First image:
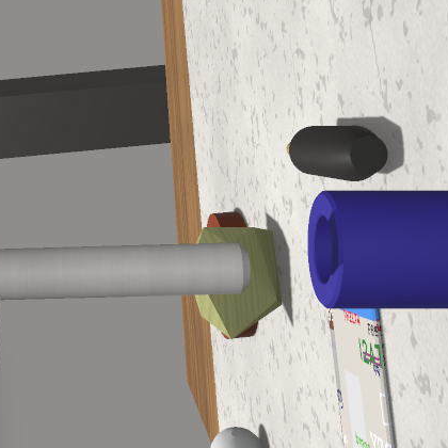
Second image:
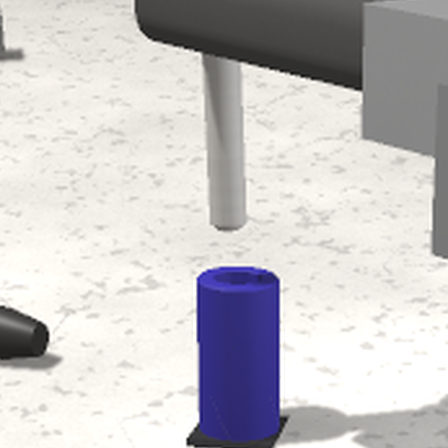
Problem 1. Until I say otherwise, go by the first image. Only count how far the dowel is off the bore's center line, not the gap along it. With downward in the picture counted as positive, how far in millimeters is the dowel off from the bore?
+2.1 mm

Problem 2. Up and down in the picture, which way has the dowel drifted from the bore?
Down

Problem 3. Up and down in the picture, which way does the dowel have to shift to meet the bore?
Up

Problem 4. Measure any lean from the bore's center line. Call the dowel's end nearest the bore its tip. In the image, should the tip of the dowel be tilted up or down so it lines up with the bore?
down

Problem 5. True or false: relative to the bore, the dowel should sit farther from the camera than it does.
False
